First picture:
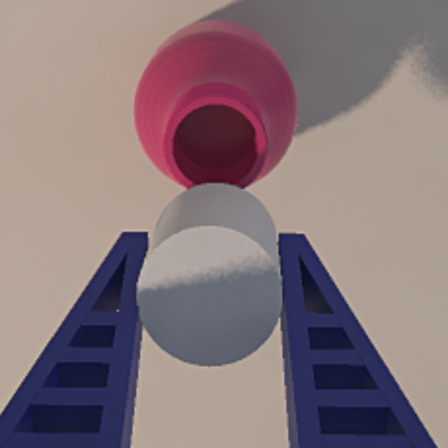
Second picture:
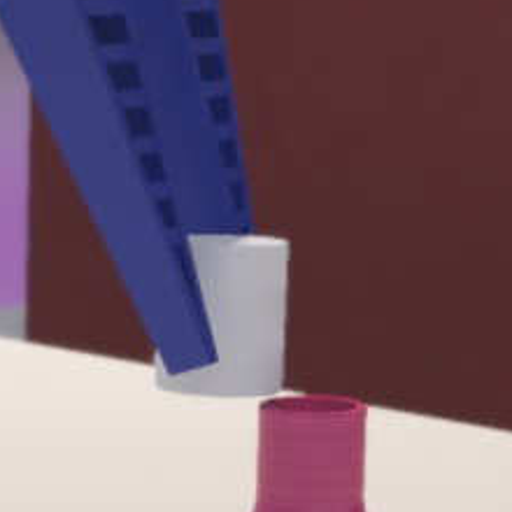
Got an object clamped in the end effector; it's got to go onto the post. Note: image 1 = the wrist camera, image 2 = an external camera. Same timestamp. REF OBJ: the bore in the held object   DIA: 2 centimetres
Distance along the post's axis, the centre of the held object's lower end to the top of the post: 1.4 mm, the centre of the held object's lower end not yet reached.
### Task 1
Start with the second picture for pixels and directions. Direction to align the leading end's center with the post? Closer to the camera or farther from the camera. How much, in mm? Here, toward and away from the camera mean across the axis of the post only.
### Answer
5.6 mm closer

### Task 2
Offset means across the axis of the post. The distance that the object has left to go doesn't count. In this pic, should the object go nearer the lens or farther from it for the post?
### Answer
Nearer

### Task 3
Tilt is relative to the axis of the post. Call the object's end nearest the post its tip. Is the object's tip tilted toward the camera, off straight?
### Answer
Yes.

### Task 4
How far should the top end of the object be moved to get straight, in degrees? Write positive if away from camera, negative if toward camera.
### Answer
-2°

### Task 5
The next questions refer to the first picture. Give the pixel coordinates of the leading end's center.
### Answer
(215, 243)

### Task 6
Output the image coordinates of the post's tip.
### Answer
(215, 146)

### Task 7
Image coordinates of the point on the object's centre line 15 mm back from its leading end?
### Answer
(212, 271)

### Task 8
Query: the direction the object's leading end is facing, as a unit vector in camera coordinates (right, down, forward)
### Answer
[0.01, -0.12, 0.99]

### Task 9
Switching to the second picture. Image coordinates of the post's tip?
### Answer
(312, 404)

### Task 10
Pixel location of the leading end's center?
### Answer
(218, 388)

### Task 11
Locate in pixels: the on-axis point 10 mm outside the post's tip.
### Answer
(314, 348)

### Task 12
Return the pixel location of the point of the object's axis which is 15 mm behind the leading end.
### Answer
(221, 305)

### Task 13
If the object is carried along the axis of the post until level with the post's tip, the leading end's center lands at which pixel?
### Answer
(217, 396)

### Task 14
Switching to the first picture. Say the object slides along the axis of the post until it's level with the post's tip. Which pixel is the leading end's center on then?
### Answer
(215, 240)
